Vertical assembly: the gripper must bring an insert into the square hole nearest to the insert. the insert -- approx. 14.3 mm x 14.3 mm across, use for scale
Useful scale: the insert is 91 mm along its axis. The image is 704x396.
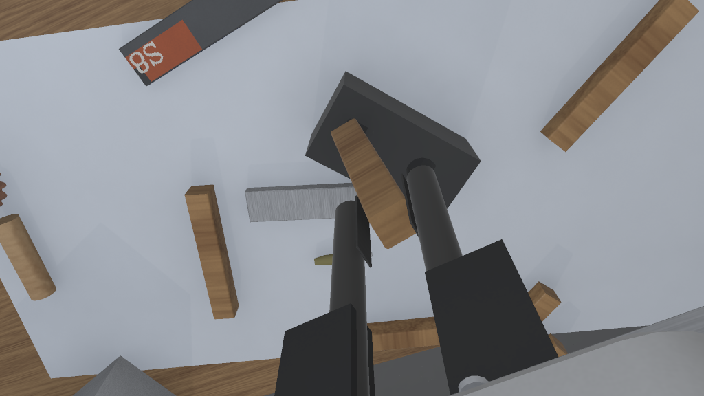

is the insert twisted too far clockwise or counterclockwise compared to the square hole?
clockwise
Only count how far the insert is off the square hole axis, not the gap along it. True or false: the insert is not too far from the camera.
True
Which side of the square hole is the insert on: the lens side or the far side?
the lens side
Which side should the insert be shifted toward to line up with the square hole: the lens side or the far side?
the far side
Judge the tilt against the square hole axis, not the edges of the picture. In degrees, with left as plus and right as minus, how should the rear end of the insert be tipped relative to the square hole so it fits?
+10.9°
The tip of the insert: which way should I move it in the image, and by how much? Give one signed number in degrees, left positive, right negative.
-10.9°
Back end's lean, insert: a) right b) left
a
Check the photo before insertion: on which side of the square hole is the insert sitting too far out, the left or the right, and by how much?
The left, 2.9 mm
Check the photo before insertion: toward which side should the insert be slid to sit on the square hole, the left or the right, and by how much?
The right, 2.9 mm
